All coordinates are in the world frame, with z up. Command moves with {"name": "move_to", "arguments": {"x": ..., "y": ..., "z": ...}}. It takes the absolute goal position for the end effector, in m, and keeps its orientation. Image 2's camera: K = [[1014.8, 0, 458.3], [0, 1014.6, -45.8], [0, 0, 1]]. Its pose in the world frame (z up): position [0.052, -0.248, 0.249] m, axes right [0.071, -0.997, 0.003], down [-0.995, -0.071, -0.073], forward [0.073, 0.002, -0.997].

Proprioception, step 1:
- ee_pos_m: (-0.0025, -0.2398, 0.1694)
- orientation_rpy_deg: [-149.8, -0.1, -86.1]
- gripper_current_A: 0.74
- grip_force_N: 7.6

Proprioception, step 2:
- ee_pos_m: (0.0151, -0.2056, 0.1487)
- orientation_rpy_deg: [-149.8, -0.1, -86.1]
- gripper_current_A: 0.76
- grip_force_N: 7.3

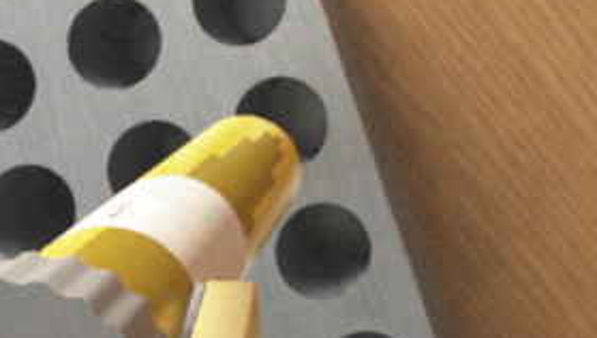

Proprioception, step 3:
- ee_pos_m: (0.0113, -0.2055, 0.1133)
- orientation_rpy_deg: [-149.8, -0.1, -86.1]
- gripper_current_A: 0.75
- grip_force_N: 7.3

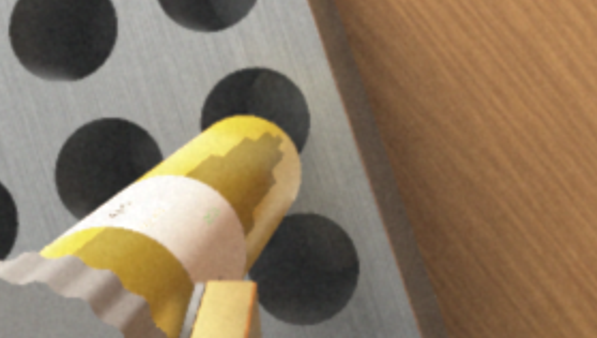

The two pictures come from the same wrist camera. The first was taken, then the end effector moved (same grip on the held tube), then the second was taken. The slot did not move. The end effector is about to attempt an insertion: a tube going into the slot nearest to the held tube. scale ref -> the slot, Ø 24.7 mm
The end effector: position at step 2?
(0.0151, -0.2056, 0.1487)

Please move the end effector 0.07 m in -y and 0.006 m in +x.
{"name": "move_to", "arguments": {"x": 0.0173, "y": -0.2755, "z": 0.1133}}
